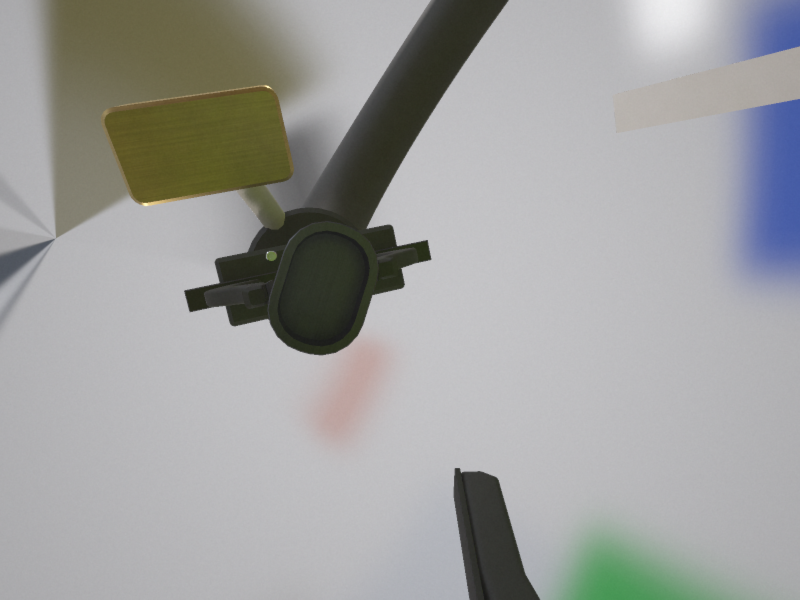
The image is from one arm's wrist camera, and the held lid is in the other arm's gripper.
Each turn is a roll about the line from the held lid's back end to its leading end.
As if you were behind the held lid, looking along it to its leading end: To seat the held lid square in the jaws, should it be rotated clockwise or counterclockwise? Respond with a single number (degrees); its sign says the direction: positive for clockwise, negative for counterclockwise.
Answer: 29.7
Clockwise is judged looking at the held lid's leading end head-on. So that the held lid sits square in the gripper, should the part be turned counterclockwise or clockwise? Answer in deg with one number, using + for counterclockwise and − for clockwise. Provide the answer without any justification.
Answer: 29.7
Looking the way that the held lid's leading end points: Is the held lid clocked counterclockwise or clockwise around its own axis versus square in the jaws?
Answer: Counterclockwise
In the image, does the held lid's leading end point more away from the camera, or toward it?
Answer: Toward
